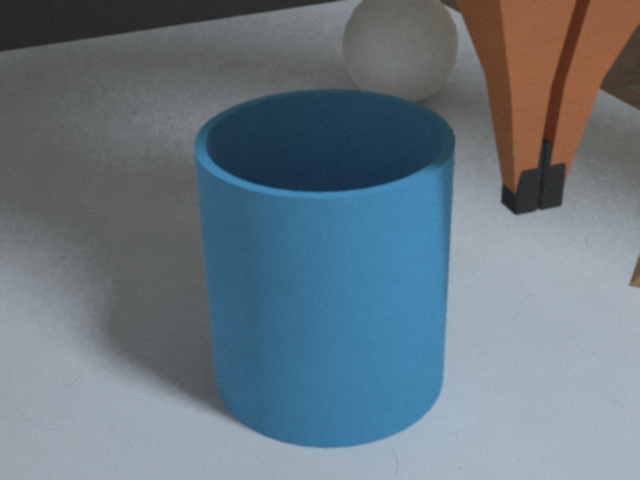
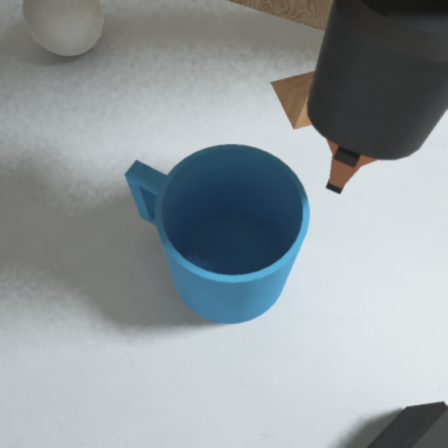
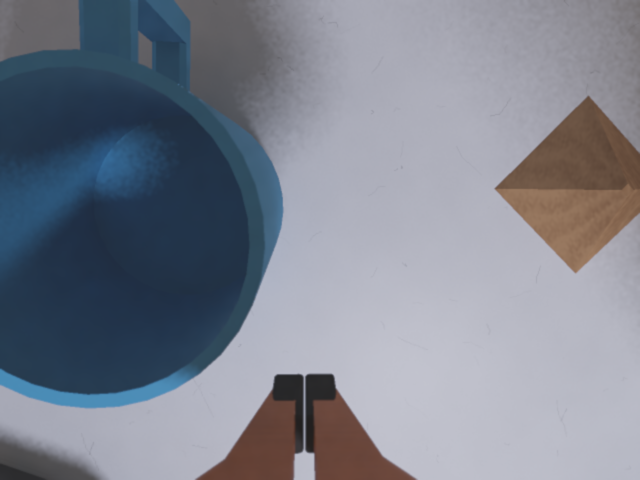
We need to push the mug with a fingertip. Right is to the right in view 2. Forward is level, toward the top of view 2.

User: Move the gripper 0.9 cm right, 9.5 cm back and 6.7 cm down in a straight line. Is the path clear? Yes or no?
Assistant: Yes
